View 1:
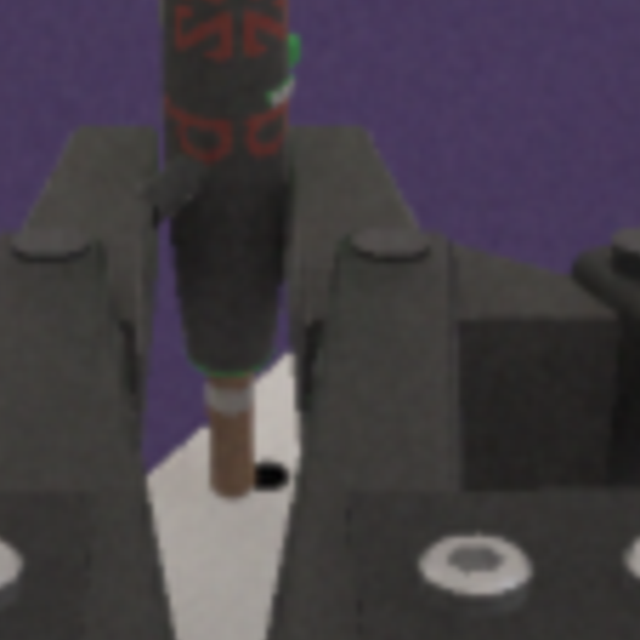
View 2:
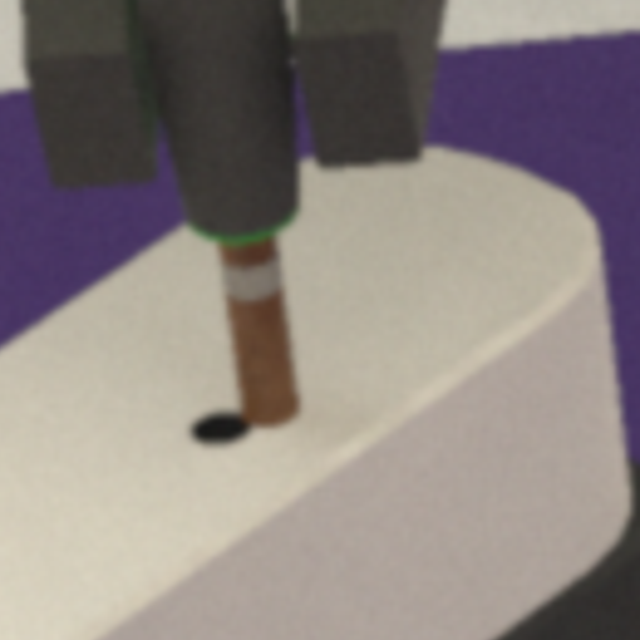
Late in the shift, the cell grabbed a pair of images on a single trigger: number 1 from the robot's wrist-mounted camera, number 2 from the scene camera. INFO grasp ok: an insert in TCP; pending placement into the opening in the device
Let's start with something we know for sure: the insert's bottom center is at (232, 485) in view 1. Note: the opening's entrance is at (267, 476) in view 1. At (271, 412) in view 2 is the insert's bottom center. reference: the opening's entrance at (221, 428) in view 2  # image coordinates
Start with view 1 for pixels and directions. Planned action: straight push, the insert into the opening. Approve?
Not yet. Shift the insert 3 mm right and 1 mm farther from the camera. Then slide it straight in.
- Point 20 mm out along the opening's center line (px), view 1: (267, 275)
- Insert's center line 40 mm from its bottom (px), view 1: (225, 43)
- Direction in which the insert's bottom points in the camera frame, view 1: [0.02, 0.83, 0.56]
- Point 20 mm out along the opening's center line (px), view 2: (179, 138)
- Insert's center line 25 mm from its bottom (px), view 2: (220, 49)
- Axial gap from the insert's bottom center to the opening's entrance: 0 mm
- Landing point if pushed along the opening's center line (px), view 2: (271, 415)
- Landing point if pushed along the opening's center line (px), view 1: (232, 486)
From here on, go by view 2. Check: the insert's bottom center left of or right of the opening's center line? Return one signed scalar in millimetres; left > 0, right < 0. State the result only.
-3
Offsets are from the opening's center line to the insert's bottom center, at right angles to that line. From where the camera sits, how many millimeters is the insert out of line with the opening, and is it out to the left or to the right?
3 mm, to the right
